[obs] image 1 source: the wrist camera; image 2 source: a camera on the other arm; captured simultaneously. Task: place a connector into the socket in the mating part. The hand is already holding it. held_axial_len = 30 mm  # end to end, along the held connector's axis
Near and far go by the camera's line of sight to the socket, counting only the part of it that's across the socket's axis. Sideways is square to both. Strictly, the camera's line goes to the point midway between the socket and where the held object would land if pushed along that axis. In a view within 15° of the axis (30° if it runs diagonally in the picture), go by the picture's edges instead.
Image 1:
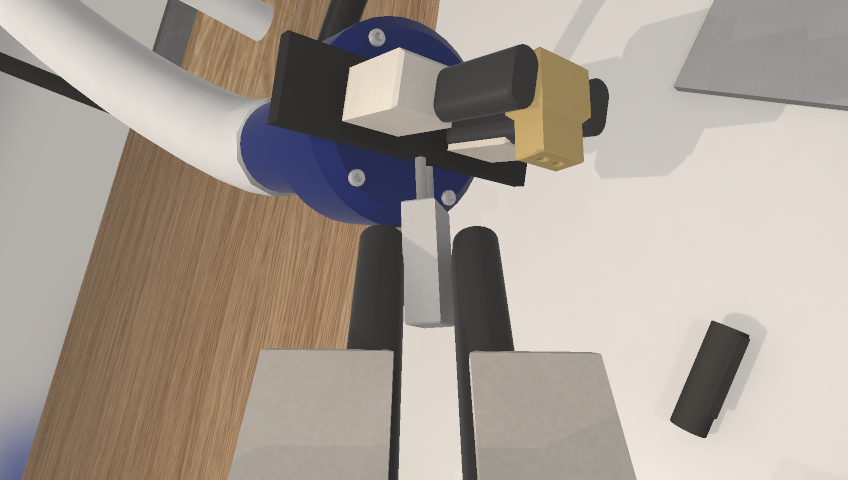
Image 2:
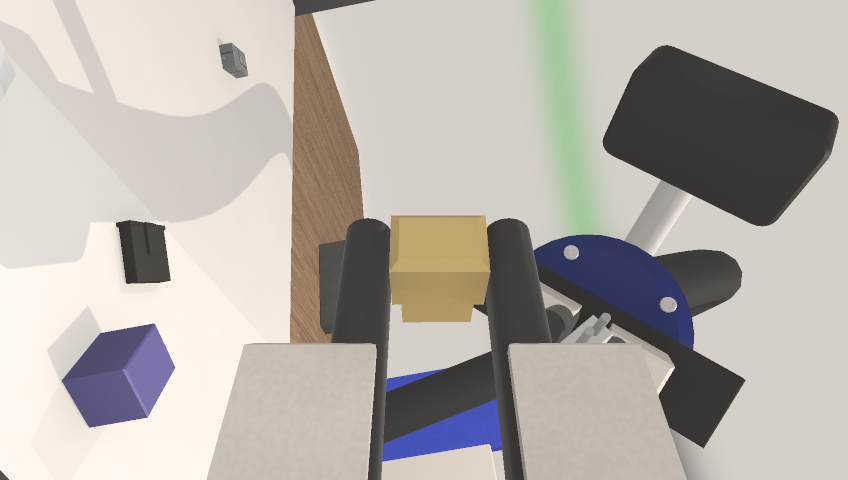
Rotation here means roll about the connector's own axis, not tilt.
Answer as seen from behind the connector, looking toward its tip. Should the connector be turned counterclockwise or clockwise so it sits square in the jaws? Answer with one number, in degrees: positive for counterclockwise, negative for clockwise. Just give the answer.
-17
